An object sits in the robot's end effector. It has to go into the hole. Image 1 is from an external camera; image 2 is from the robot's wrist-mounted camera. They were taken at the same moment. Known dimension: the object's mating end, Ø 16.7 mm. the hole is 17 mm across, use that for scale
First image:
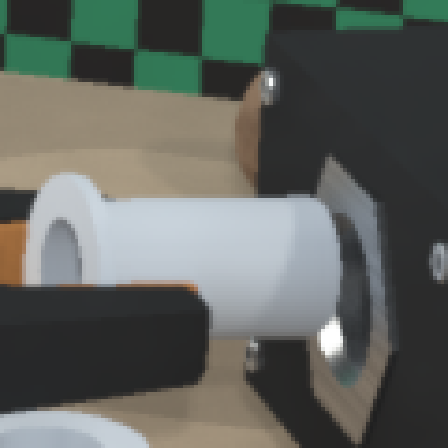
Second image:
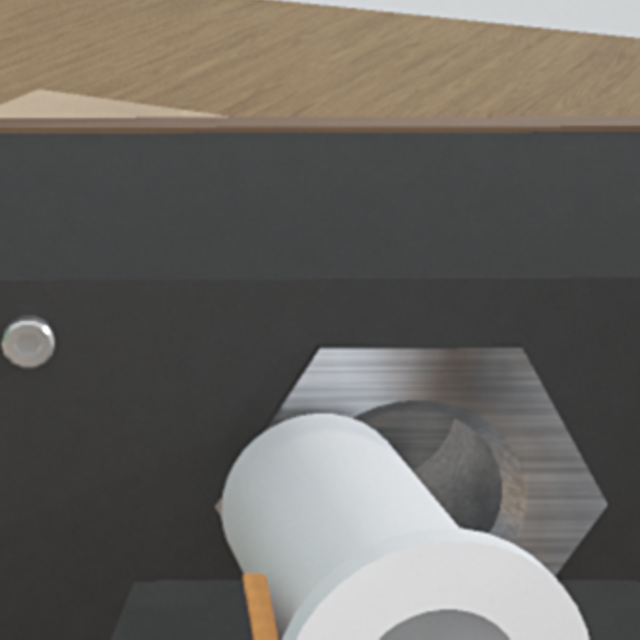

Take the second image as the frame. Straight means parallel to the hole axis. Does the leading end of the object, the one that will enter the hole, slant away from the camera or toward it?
away

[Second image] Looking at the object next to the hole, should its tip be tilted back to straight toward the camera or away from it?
Its tip should be tilted back toward the camera.

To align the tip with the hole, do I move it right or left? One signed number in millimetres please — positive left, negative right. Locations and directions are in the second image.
-8.0

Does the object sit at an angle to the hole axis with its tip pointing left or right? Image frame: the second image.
Left

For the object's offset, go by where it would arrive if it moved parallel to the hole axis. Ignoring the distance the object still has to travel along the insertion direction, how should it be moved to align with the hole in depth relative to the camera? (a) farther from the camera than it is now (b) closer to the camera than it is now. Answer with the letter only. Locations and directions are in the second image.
a

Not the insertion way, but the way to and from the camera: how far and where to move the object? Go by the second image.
3.9 mm farther from the camera
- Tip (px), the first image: (309, 266)
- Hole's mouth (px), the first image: (343, 299)
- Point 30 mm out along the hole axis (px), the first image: (96, 313)
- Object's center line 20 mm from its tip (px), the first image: (156, 269)
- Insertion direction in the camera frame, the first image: [0.94, -0.02, 0.33]
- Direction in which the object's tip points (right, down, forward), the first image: [0.89, 0.02, 0.46]
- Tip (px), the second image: (314, 503)
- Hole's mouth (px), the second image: (411, 505)
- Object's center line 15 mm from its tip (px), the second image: (365, 580)
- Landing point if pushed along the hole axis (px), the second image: (312, 495)
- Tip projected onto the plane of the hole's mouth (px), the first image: (320, 266)
